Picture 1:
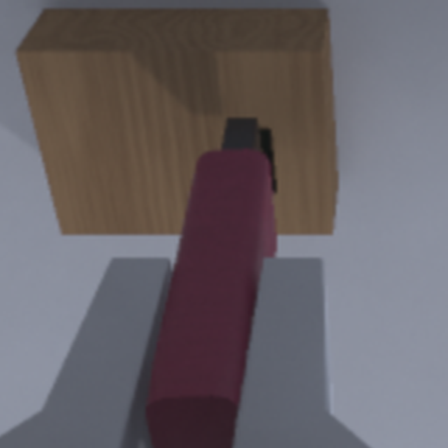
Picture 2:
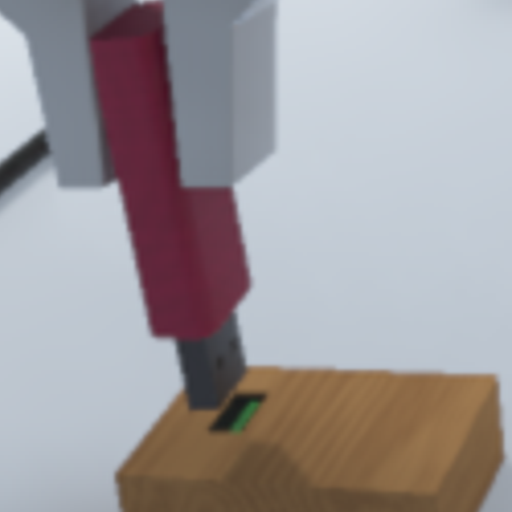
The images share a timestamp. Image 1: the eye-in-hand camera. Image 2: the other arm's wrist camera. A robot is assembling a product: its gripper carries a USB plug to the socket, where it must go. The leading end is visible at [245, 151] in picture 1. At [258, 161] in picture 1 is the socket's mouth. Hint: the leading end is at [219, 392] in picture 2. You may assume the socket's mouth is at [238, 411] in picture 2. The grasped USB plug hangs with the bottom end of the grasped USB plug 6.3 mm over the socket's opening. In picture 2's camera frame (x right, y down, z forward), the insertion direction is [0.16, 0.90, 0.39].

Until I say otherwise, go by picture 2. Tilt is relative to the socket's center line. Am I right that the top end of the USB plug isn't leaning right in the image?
Yes

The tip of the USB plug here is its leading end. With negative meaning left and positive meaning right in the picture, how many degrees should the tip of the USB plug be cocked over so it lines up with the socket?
-3°

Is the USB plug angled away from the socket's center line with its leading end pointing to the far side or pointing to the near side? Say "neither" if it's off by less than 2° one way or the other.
neither

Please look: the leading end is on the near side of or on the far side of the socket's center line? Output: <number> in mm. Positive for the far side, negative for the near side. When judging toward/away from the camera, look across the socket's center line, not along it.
-6.1

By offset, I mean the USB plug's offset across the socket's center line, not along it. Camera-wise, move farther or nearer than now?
Farther

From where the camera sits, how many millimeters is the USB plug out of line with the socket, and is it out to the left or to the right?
2.2 mm, to the left

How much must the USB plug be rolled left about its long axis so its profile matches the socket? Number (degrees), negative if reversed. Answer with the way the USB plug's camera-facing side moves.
0

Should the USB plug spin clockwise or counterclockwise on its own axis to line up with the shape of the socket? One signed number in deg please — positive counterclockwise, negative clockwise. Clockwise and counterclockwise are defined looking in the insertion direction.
0
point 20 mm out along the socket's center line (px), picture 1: [238, 247]
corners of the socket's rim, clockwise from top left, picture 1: [237, 127], [271, 127], [277, 194], [245, 194]
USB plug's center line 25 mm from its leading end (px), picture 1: [228, 267]
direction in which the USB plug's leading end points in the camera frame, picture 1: [-0.06, -0.55, 0.84]
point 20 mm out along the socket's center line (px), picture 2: [219, 281]
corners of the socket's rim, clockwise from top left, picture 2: [236, 390], [270, 392], [240, 433], [205, 431]
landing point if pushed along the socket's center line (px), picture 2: [225, 433]
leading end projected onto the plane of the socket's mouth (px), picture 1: [252, 126]
